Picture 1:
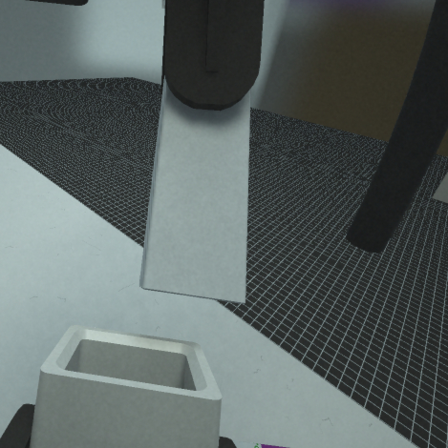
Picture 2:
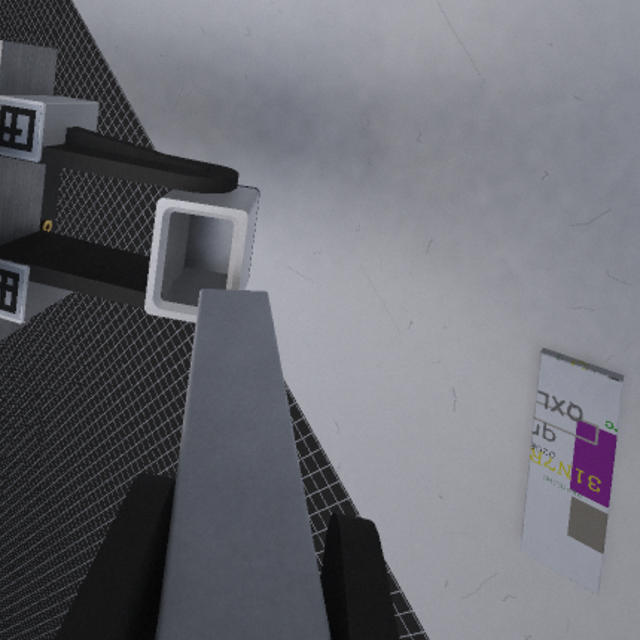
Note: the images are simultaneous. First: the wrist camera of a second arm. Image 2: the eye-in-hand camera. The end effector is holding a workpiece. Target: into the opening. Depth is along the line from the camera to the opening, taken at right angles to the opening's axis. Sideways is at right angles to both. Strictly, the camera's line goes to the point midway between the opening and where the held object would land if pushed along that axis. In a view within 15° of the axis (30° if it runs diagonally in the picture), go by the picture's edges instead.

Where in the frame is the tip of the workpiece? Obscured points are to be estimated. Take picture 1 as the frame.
(187,294)

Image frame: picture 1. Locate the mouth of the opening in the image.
(132,354)

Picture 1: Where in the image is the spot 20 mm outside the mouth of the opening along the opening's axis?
(143,249)

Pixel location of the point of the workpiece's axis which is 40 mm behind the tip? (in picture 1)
(199,138)

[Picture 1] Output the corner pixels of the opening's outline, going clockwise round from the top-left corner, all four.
(82,331), (186,346), (198,386), (63,365)

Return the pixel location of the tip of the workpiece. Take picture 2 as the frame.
(231,336)

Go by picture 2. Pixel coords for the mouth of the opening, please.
(195,263)

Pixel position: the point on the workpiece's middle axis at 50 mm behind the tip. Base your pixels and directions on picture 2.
(233,567)

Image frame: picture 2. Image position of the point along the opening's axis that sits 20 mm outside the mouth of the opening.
(172,298)

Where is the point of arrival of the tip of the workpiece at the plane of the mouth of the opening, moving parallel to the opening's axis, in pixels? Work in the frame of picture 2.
(237,315)

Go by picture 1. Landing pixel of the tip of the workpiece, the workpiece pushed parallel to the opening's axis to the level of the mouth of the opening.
(183,339)

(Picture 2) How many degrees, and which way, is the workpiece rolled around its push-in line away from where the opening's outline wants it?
3° counterclockwise.

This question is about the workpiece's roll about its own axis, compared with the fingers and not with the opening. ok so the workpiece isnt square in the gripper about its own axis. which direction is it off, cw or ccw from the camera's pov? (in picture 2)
ccw

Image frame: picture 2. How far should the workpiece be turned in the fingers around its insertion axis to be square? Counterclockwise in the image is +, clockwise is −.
-3°

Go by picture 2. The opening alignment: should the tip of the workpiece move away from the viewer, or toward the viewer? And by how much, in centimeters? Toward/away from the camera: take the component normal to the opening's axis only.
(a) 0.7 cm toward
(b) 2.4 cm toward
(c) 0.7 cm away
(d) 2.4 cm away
a

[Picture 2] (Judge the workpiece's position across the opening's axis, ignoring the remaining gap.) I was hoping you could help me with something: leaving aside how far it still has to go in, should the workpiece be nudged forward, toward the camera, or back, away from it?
forward

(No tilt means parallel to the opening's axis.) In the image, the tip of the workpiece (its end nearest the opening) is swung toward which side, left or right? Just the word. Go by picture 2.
left
